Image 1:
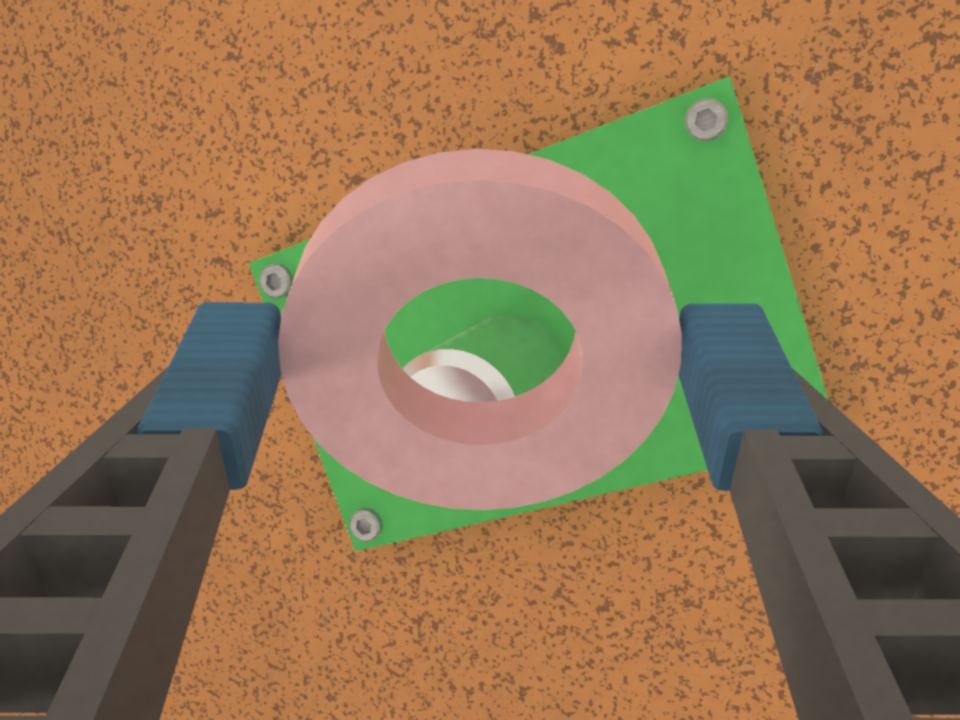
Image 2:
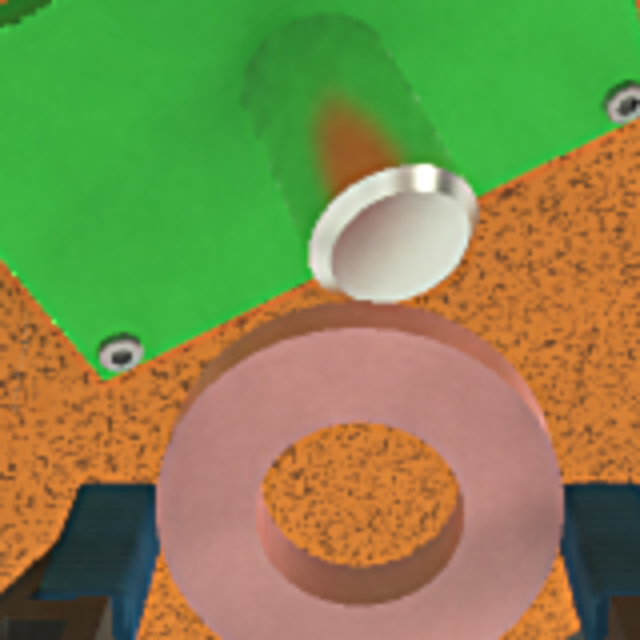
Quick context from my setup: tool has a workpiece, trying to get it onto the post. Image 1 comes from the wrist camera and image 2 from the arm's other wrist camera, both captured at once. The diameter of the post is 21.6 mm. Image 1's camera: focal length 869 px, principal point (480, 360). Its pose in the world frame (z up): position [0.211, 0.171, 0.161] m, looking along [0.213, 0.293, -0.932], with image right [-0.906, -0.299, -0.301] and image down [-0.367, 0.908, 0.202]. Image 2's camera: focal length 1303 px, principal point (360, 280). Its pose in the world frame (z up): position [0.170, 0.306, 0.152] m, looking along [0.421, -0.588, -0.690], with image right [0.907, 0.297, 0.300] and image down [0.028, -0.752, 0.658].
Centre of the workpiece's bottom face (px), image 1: (480, 326)
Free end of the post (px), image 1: (447, 422)
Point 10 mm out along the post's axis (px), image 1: (423, 442)
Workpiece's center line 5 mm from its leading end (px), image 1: (480, 350)
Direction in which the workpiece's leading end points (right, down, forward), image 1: [0.00, -0.58, 0.81]
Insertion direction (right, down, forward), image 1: [0.30, -0.20, 0.93]
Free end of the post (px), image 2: (400, 248)
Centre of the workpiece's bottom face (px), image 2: (359, 479)
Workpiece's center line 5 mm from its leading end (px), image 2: (359, 501)
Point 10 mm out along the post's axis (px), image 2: (429, 304)
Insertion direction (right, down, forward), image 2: [-0.30, -0.66, 0.69]
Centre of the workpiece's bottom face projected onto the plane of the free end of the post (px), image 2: (317, 371)
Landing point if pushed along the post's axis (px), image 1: (518, 305)
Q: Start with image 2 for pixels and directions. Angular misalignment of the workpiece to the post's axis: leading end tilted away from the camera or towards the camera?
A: Away
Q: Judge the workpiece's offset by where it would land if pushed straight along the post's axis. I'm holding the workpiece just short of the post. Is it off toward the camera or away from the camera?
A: It's off away from the camera.
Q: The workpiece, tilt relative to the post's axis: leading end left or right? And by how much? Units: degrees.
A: Right, 8.7°
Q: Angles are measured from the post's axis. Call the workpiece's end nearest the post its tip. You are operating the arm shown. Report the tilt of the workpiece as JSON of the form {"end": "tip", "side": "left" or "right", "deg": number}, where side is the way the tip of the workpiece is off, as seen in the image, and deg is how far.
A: {"end": "tip", "side": "right", "deg": 8.7}
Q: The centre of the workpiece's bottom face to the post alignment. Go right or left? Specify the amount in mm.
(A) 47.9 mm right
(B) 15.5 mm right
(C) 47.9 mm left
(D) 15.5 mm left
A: B
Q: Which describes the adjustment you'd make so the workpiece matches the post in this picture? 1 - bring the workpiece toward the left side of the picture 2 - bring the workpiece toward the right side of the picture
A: 2
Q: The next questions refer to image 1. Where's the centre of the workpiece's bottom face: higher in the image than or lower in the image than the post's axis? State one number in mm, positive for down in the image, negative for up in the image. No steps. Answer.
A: -18.2
